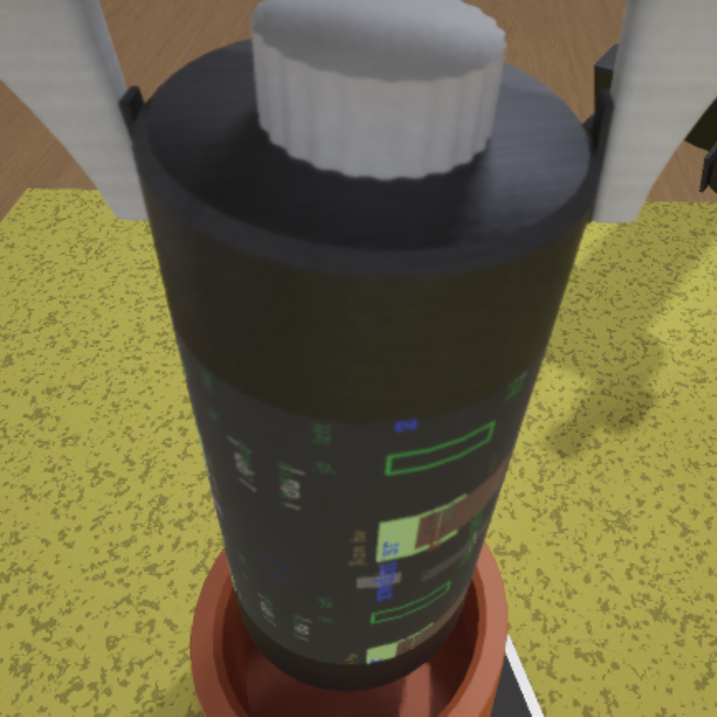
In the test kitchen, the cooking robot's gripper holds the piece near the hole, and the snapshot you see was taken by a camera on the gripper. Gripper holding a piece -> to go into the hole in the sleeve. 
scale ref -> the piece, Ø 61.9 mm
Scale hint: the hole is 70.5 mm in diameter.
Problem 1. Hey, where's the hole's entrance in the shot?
(352, 608)
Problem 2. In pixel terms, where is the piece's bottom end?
(354, 570)
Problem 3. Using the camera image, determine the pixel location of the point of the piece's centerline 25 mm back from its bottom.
(356, 525)
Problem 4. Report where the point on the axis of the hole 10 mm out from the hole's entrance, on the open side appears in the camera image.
(349, 592)
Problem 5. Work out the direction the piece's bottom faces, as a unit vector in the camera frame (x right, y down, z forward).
[-0.11, 0.71, 0.69]
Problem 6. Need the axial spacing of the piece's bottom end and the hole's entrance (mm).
8.5
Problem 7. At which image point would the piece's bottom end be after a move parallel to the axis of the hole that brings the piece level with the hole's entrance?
(356, 584)
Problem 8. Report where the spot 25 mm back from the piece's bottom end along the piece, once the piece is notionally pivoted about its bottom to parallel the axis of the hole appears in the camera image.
(347, 524)
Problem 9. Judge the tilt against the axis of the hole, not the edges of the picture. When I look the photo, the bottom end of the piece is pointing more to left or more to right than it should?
left
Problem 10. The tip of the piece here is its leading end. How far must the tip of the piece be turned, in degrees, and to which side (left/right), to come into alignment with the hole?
5 degrees, right
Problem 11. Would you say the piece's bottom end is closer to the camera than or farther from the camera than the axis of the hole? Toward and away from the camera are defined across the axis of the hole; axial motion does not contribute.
farther
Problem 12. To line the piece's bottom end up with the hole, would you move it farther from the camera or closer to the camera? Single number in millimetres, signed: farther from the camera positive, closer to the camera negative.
-6.5
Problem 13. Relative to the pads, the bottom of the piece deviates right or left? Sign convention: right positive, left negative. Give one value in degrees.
-6
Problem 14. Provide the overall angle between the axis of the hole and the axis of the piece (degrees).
5
